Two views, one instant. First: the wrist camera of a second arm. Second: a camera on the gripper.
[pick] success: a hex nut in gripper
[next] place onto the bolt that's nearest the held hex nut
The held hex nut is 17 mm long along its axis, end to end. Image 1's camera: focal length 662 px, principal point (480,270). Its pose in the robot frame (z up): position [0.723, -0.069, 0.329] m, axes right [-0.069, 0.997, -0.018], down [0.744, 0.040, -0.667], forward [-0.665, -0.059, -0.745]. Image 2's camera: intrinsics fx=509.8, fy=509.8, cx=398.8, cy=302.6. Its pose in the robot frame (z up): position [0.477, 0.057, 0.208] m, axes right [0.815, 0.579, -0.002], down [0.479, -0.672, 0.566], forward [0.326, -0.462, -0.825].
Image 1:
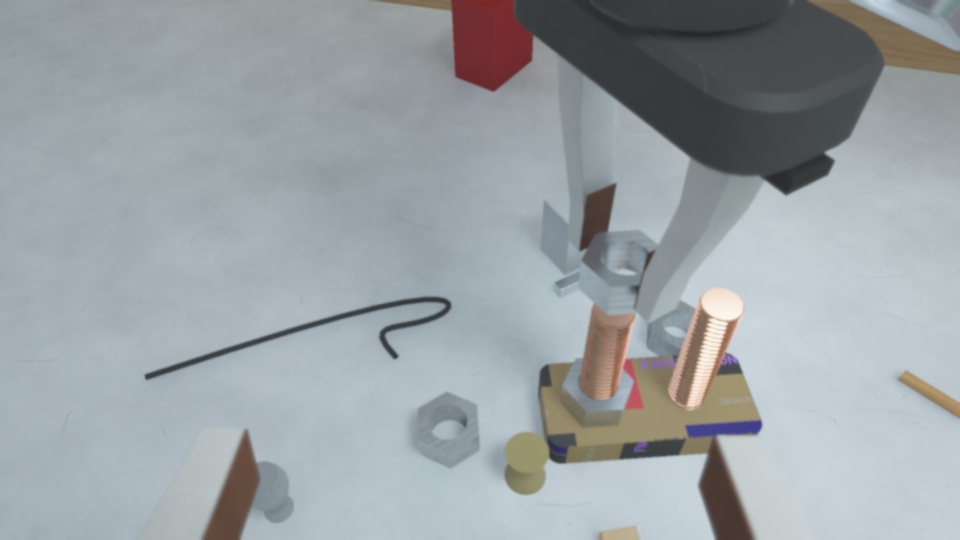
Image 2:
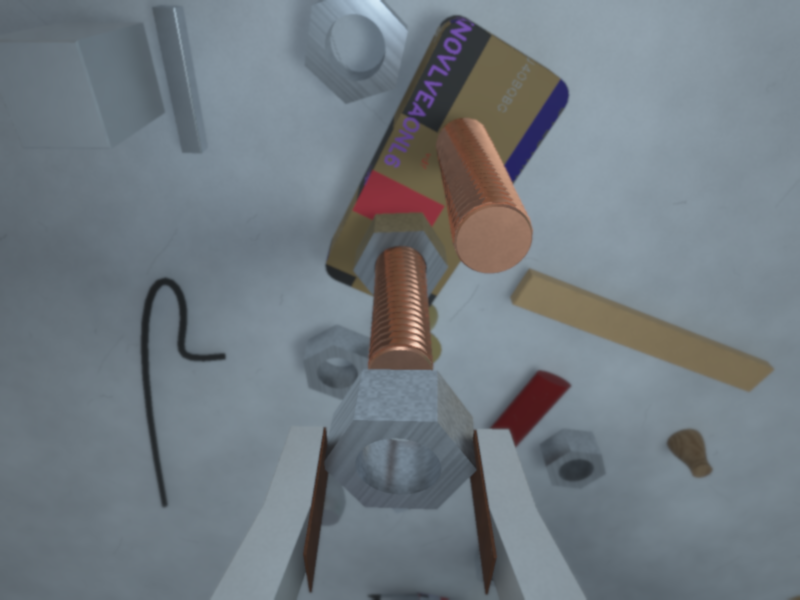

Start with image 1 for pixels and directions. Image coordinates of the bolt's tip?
(613,310)

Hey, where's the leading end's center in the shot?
(621,285)

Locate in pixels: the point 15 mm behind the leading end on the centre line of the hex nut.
(625,260)

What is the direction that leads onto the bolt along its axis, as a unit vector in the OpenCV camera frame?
[0.02, 0.67, 0.74]

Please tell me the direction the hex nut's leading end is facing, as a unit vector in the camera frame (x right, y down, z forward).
[0.05, 0.71, 0.71]

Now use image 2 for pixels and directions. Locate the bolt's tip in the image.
(400,373)

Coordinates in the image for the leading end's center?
(402,414)

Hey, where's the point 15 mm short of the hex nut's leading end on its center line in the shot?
(398,461)

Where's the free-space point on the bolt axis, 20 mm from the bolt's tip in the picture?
(400,425)

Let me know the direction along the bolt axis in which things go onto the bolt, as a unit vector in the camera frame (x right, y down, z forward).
[0.00, -0.57, 0.82]

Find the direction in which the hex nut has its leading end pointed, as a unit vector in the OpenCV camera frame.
[0.06, -0.56, 0.82]

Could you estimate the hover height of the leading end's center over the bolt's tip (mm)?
17.0 mm

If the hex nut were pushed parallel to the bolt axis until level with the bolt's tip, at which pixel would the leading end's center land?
(402,371)

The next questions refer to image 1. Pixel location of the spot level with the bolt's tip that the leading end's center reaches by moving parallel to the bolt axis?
(616,310)

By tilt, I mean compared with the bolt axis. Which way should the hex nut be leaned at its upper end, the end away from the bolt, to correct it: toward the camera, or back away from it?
Toward the camera

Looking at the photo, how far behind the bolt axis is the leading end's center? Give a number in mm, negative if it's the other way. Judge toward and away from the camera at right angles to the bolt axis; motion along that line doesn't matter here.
0.3

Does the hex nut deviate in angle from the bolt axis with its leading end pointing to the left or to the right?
right

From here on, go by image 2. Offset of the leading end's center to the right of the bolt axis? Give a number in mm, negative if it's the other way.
0.5

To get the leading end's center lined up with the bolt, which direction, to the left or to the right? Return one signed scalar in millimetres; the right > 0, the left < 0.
-0.5
